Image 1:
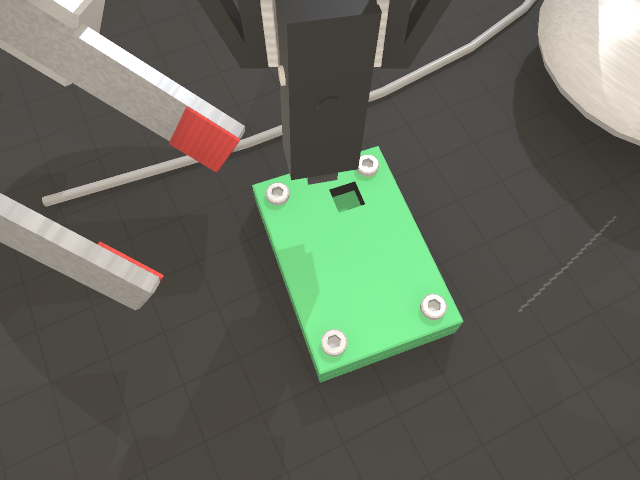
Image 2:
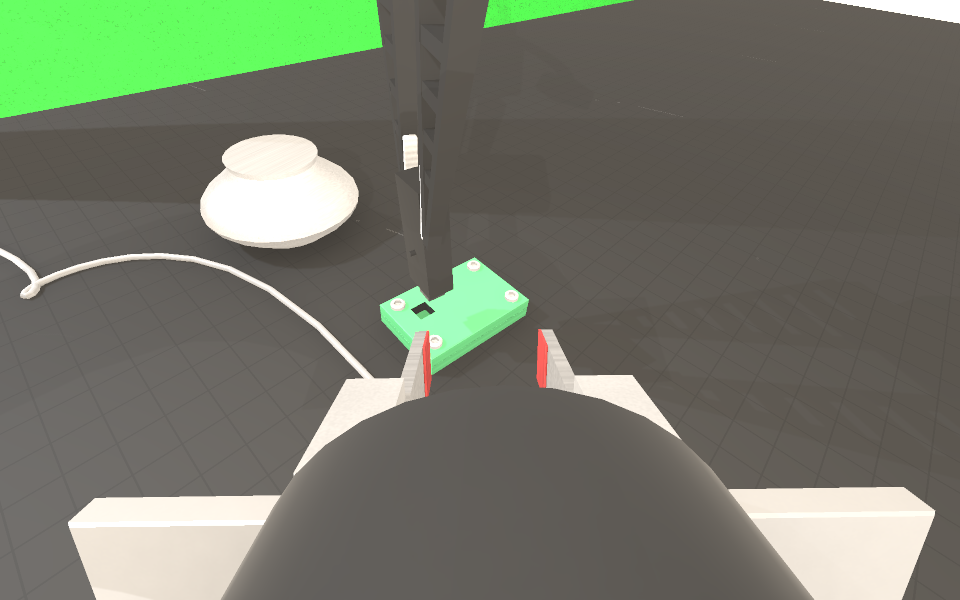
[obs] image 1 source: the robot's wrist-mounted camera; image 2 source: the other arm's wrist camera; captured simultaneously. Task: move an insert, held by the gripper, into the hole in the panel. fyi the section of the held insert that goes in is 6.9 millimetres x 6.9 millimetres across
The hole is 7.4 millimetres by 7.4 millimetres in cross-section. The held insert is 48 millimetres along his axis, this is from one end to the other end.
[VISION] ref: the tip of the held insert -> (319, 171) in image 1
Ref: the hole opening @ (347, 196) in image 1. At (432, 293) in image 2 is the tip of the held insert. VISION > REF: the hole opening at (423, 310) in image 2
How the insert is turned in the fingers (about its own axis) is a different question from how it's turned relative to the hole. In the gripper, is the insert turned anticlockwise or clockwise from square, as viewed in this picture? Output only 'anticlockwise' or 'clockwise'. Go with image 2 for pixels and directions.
anticlockwise
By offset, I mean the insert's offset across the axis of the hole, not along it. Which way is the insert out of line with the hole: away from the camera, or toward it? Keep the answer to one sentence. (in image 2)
It is out of line toward the camera.
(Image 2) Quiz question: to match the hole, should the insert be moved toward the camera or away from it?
Away from it
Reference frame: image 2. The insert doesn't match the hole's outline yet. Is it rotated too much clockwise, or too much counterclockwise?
It's rotated too much clockwise.
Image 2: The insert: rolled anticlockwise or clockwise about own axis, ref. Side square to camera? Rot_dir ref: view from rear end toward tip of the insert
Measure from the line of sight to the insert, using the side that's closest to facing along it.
anticlockwise
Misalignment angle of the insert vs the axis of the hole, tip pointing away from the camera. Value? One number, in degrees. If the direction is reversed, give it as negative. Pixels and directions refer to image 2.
-1
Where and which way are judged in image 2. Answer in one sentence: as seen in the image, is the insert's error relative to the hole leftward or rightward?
Its error is rightward.
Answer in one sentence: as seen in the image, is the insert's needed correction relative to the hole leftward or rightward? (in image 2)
Its needed correction is leftward.
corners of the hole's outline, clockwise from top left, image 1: (328, 189), (355, 181), (365, 204), (338, 213)
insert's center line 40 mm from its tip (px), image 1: (326, 35)
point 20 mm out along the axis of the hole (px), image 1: (350, 154)
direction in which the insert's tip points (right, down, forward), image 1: [-0.04, 0.49, 0.87]
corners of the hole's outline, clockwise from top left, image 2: (410, 309), (424, 301), (435, 311), (420, 319)
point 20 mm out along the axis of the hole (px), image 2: (422, 274)
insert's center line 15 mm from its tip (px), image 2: (429, 262)
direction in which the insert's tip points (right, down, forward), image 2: [0.01, 0.73, 0.69]
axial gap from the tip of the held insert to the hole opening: 15.9 mm
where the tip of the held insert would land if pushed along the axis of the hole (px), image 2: (432, 321)
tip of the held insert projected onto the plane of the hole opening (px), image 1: (320, 203)
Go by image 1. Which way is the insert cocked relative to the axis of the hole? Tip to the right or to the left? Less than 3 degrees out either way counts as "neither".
neither
